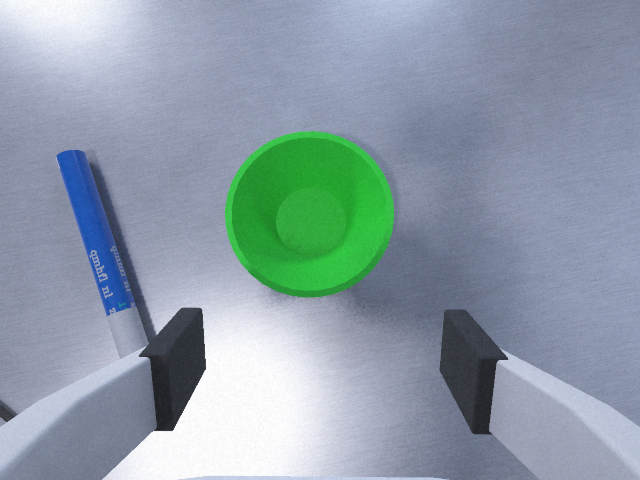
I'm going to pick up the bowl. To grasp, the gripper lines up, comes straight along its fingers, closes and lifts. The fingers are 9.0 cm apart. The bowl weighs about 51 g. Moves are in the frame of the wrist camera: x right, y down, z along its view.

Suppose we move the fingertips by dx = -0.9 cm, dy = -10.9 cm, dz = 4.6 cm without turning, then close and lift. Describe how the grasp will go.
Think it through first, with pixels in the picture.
Open fingertips: [213, 95] and [394, 96]
Their height above the table: 5.4 cm
Way in: clear.
Between the pads: nothing. They close 4.8 cm to the side of it.
Answer: The fingers miss it, and close on air.
